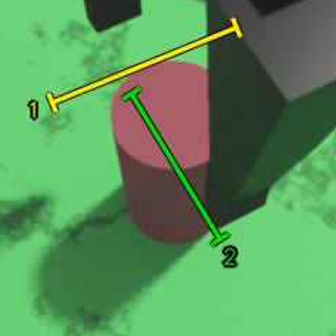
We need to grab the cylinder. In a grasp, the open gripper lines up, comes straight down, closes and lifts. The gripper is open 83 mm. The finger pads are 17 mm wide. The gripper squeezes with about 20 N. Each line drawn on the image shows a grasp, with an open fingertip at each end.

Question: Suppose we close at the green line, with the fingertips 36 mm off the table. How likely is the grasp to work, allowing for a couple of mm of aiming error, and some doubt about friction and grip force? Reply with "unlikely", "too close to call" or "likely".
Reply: likely
